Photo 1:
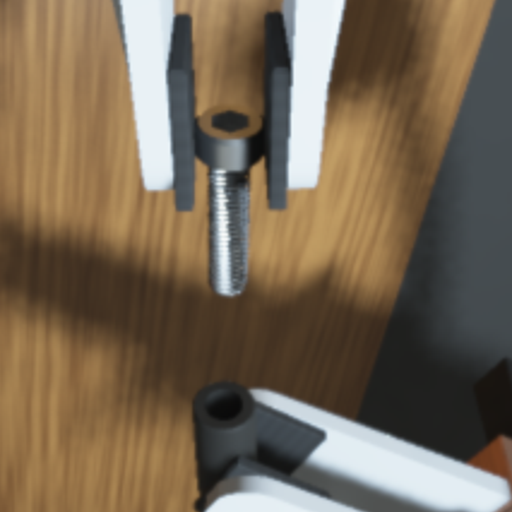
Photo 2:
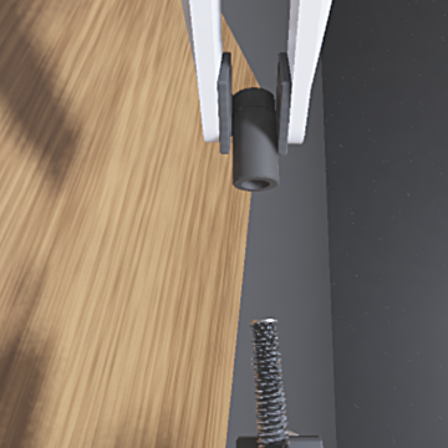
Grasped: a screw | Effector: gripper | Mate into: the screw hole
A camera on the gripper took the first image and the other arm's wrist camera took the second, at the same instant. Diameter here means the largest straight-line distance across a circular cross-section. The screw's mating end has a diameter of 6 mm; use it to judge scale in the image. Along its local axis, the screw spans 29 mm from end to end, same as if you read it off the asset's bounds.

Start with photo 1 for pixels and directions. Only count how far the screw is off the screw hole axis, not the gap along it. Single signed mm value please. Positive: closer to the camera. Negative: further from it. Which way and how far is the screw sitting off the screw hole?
0.8
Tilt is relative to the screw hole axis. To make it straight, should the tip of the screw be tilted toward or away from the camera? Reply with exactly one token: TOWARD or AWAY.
TOWARD
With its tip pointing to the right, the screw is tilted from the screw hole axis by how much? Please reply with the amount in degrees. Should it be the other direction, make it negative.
-1
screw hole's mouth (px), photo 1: [223, 404]
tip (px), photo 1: [227, 281]
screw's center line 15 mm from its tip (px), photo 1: [228, 205]
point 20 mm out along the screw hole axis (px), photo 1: [221, 323]
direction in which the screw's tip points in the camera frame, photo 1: [0.01, 0.77, 0.64]
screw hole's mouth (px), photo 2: [255, 184]
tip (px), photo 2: [263, 320]
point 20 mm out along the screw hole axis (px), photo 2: [258, 271]
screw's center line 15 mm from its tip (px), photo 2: [270, 406]
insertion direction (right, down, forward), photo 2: [-0.02, -0.91, 0.41]
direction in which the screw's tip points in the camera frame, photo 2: [-0.07, -0.90, 0.44]
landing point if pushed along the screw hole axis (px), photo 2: [258, 183]
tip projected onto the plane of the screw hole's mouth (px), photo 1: [229, 408]
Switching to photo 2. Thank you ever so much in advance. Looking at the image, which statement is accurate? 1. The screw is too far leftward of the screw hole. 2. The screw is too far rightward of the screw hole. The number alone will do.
2
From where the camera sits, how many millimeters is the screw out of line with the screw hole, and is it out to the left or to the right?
0.8 mm, to the right
